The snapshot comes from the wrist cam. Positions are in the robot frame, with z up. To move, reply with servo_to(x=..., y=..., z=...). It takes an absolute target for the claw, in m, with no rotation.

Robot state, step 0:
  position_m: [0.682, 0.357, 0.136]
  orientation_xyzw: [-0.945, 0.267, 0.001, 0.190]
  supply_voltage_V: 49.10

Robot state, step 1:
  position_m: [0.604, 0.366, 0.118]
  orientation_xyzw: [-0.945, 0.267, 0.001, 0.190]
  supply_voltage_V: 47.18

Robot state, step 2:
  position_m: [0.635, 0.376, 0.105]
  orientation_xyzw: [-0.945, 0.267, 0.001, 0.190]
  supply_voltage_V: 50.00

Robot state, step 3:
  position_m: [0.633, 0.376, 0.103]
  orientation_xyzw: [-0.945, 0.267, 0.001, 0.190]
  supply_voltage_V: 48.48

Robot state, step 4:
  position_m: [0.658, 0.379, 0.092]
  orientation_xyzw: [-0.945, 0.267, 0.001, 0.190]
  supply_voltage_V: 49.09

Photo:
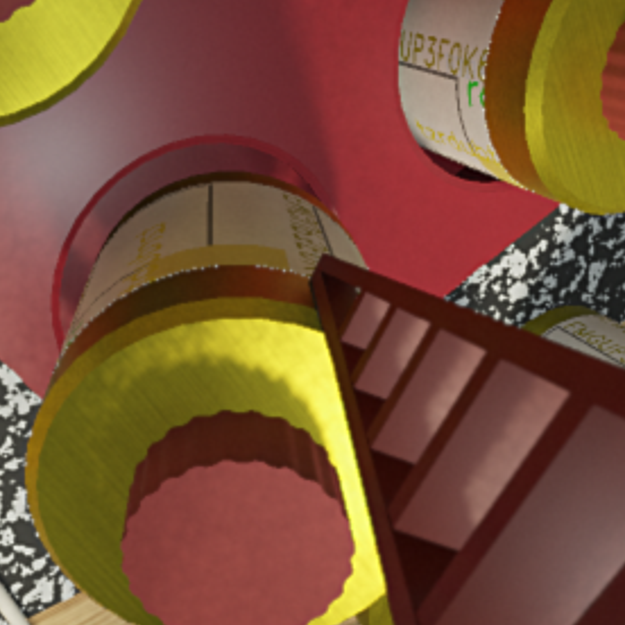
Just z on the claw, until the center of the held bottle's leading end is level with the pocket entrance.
servo_to(x=0.658, y=0.379, z=0.082)
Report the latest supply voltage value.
49.09 V
